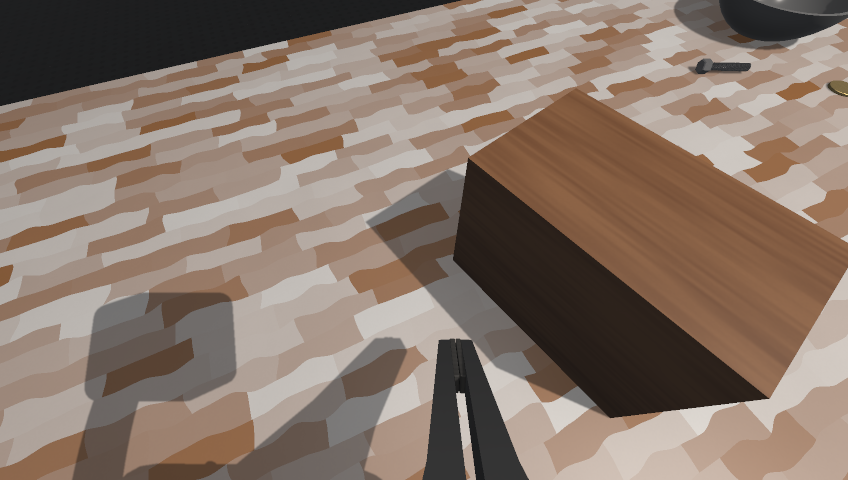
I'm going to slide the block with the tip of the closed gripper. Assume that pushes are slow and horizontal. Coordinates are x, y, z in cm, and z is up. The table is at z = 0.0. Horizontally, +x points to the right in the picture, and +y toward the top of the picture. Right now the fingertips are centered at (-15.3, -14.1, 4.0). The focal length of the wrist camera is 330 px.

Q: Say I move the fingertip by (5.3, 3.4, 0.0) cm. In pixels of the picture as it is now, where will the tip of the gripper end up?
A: (583, 259)

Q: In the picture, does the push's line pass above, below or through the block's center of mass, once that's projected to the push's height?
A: Through it

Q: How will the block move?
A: It slides along with almost no turn.

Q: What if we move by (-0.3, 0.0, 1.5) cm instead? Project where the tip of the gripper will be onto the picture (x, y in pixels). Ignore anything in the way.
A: (448, 334)

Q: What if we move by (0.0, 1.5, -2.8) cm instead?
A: (448, 327)

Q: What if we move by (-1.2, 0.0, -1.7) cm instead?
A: (419, 357)

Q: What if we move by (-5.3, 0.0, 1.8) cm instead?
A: (282, 331)

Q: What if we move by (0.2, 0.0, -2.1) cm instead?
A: (456, 359)

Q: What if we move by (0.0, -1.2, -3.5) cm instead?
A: (449, 395)

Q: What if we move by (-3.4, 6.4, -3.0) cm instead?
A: (380, 235)

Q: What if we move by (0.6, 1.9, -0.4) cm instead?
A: (466, 299)
